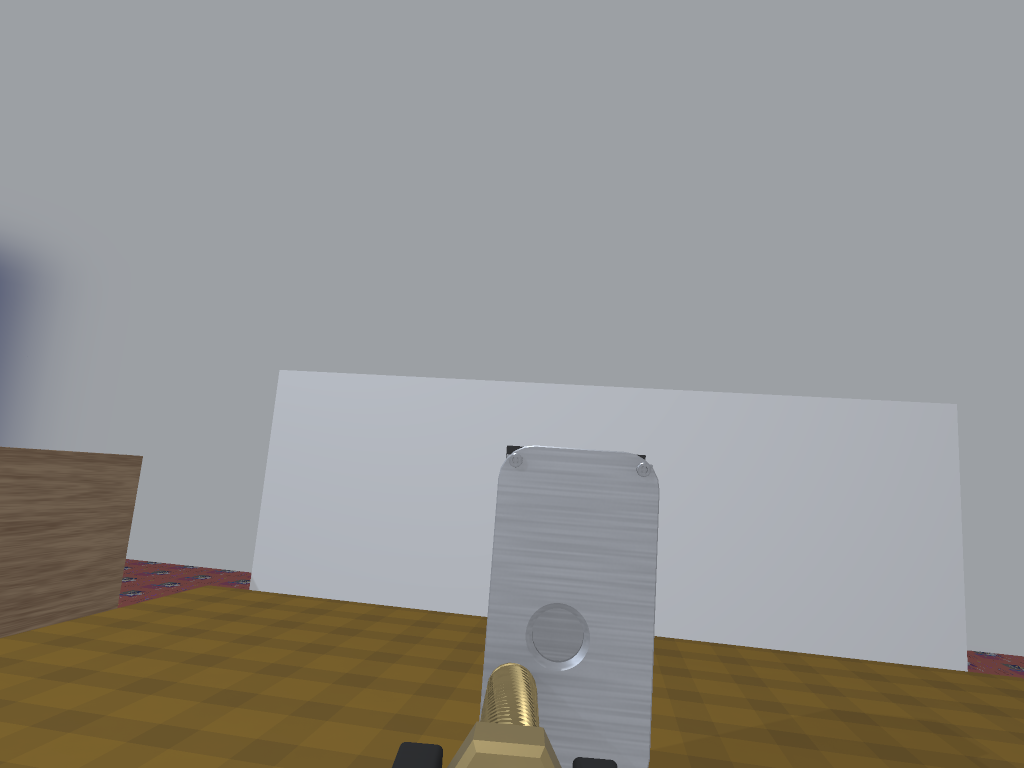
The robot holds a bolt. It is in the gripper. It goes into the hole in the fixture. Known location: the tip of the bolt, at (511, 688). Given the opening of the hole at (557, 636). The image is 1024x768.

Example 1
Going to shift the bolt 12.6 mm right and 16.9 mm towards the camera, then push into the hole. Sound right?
Not yet. Tilt the bolt's back end 3° left, pivoting on its tip. Then make that move, and guide it straight in.
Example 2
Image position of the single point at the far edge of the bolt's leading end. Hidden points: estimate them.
(508, 713)
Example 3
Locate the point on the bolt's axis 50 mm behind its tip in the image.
(507, 761)
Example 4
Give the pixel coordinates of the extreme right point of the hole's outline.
(583, 640)
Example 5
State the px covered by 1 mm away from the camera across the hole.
3.3
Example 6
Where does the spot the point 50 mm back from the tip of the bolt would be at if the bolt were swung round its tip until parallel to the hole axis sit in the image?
(496, 761)
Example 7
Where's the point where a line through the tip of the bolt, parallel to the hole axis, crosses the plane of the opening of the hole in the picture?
(512, 686)
